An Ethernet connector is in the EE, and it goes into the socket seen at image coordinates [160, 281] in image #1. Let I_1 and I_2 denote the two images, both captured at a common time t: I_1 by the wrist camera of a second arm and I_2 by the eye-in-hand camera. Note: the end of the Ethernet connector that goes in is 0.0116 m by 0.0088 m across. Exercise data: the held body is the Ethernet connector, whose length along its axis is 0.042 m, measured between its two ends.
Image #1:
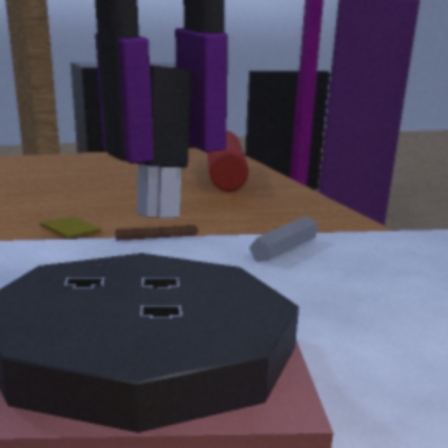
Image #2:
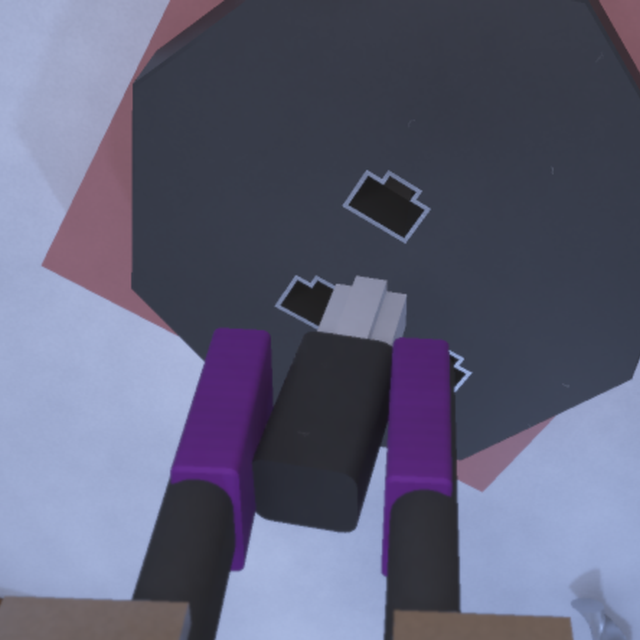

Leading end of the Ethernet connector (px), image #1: (158, 215)
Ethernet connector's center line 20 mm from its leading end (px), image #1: (160, 148)
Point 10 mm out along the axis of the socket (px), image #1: (160, 255)
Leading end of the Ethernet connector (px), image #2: (371, 304)
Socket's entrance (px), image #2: (315, 307)
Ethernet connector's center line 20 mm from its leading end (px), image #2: (342, 387)
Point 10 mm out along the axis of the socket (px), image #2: (308, 336)
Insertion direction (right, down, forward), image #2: [0.03, -0.62, 0.78]
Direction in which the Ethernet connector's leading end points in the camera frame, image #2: [0.16, -0.69, 0.71]
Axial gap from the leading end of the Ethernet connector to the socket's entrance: 32.2 mm
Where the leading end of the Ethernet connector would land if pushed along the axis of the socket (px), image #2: (388, 209)
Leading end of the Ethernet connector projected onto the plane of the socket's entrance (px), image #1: (159, 310)
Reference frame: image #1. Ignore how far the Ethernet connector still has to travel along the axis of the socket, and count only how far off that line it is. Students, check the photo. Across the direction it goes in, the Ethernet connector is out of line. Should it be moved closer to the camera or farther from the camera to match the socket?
Farther
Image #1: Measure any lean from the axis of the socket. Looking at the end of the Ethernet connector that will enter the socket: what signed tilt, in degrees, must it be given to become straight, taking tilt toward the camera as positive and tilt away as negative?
-9°
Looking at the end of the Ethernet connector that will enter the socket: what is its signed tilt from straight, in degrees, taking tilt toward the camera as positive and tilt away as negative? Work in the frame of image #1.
9°
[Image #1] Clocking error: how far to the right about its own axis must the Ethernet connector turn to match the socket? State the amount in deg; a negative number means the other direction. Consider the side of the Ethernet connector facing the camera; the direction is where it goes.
-30
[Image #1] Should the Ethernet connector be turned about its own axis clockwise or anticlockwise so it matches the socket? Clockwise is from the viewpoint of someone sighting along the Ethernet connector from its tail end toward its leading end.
Clockwise
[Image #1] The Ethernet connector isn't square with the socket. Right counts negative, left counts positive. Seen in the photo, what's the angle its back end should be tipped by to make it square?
3°
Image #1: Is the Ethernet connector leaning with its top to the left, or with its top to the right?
Top to the right
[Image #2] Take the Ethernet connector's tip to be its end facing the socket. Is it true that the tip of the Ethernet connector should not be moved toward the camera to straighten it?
Yes
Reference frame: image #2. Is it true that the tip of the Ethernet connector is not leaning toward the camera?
No
